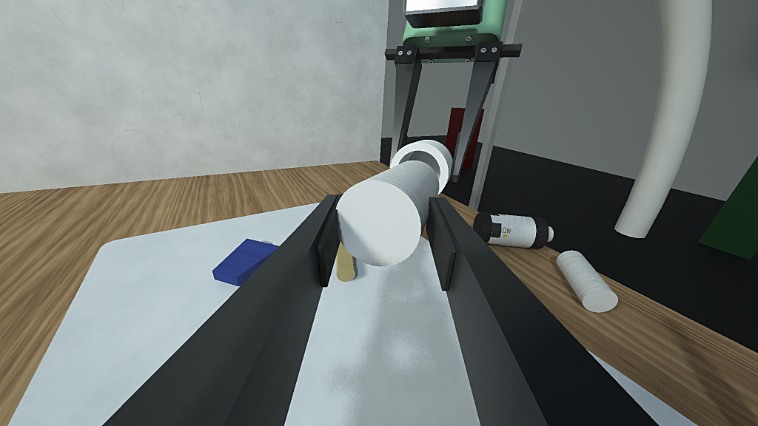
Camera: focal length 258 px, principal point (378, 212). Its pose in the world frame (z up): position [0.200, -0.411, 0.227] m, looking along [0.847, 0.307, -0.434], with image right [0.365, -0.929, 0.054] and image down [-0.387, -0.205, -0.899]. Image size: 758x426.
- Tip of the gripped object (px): (413, 186)
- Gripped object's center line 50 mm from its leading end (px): (393, 206)
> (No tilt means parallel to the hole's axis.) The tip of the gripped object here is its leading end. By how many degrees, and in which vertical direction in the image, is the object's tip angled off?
3° down
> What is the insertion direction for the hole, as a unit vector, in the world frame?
[1.00, 0.00, -0.08]
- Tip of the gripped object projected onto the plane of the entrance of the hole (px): (426, 174)
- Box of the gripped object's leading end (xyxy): [388, 160, 439, 210]
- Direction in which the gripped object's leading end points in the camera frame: [0.29, -0.28, 0.92]
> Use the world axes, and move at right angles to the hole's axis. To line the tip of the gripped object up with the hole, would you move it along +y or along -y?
+y
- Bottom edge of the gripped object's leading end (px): (412, 210)
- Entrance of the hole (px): (417, 173)
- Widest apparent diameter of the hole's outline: 44 px
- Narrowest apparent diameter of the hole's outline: 43 px
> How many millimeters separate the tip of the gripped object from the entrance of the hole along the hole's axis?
Unclear from this far: probably 35 to 56 mm. A closer look would help.
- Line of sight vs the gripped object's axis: 14 deg
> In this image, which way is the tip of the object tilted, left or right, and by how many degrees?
Left, 4 degrees
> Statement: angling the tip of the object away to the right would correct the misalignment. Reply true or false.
true
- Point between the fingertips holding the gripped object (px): (385, 211)
